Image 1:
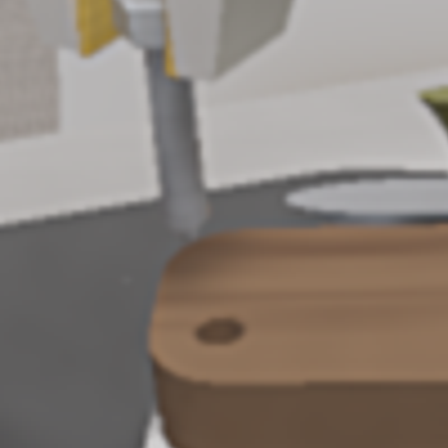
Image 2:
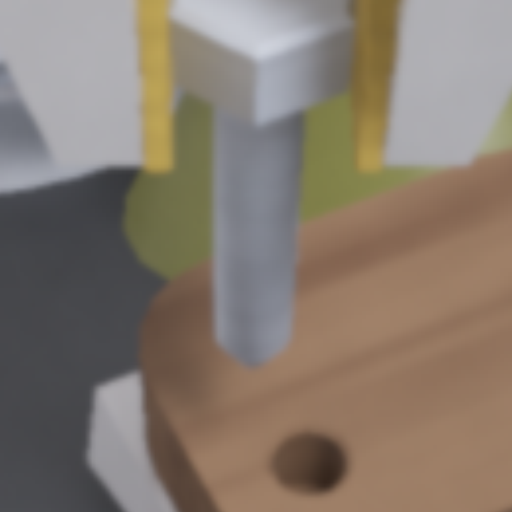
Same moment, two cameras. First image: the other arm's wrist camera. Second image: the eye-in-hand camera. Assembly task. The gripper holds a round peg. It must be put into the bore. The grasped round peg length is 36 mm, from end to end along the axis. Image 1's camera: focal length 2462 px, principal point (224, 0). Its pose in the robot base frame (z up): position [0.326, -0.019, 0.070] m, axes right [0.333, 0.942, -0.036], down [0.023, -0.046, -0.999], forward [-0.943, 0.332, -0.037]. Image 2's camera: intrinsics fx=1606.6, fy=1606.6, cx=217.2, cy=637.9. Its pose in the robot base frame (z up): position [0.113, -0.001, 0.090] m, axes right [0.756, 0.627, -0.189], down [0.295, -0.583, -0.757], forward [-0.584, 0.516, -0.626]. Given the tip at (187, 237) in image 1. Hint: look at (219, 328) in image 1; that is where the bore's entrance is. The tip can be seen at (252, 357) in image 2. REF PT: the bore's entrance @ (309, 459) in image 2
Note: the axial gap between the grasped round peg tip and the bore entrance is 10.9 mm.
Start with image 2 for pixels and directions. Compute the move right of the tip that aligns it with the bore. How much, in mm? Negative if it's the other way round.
5
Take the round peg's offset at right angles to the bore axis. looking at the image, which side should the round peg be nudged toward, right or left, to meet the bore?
right
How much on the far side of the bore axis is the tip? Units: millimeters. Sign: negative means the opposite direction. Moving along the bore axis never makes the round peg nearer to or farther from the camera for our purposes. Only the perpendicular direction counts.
2
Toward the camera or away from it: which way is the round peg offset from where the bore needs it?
Away
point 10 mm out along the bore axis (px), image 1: (212, 261)
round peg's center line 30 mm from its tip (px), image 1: (164, 25)
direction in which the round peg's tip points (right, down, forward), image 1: [0.09, 0.88, 0.46]
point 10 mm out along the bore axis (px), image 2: (316, 387)
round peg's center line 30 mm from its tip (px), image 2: (261, 51)
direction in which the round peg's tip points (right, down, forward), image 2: [0.00, 0.46, 0.89]
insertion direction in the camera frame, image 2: [0.00, 0.46, 0.89]
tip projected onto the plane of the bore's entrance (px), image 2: (249, 438)
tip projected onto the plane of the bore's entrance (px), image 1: (195, 310)
